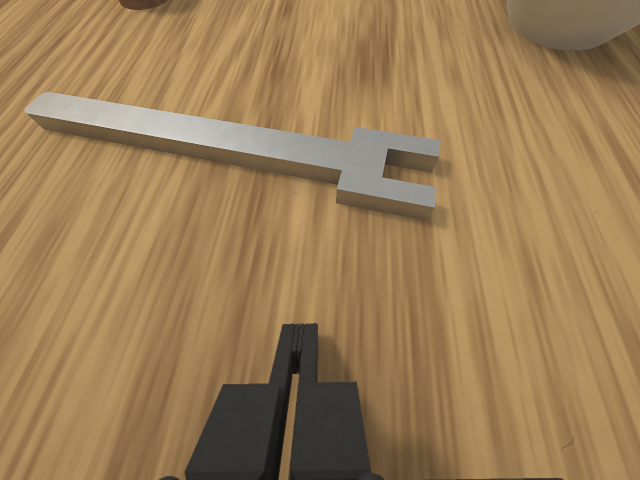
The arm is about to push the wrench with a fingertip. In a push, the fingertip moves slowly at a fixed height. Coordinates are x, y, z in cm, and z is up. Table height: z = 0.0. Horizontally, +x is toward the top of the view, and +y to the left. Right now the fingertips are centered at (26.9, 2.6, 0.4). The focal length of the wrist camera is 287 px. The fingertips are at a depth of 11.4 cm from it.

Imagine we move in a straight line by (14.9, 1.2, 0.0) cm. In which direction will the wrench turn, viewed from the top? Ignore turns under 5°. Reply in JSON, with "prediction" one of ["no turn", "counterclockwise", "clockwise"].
{"prediction": "counterclockwise"}

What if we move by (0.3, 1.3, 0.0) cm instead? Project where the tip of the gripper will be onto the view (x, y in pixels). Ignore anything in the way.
(268, 327)

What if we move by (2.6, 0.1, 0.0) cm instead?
(299, 274)

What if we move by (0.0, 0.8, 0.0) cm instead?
(280, 334)

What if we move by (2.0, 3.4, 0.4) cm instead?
(220, 283)

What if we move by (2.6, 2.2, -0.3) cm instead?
(255, 275)
